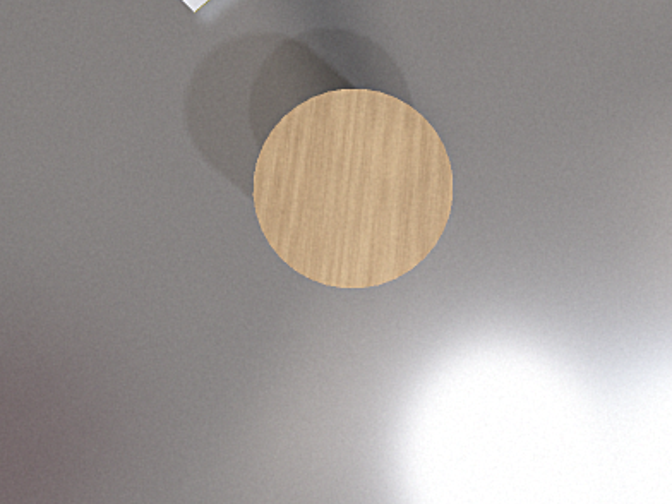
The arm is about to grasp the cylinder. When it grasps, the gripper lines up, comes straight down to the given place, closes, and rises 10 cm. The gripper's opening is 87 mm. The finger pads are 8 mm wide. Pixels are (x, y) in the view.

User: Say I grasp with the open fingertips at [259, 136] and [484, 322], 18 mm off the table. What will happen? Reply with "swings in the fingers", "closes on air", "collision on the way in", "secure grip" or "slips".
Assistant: secure grip
